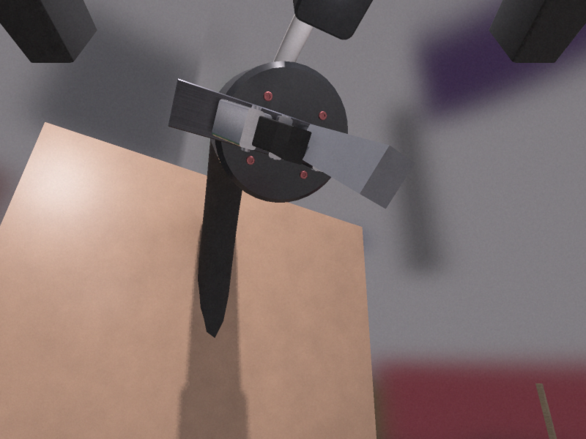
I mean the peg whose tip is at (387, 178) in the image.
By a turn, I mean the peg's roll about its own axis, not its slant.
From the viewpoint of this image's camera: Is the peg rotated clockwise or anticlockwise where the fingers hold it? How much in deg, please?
clockwise, 13°

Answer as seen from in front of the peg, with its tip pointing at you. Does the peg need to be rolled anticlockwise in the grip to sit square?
yes

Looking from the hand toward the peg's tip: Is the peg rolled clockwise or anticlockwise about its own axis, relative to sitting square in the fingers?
anticlockwise
